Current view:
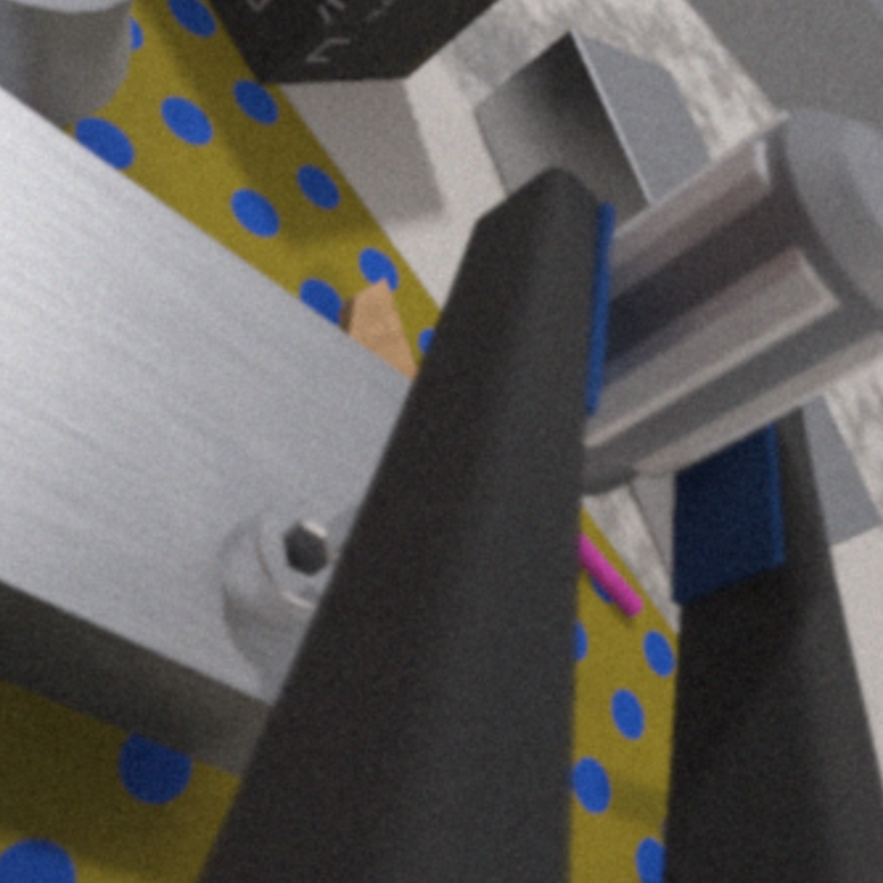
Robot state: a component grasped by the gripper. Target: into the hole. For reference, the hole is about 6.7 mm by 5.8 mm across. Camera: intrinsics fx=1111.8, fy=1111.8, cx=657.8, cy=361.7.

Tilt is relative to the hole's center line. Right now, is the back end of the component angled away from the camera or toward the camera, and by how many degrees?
Toward the camera, 5 degrees
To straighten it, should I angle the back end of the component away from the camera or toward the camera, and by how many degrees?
Away from the camera, 5 degrees
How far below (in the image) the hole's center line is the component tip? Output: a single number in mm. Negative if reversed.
1
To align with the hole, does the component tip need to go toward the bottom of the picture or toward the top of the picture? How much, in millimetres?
1 mm up
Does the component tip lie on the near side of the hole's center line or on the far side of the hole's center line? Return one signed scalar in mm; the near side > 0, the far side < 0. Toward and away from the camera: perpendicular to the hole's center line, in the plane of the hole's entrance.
1
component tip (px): (345, 537)
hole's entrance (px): (309, 549)
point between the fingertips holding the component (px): (647, 309)
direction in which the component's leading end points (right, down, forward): [-0.72, 0.44, 0.54]
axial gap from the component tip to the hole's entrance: 7 mm
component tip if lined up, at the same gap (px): (346, 527)
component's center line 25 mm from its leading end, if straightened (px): (500, 446)
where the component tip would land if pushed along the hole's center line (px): (308, 559)
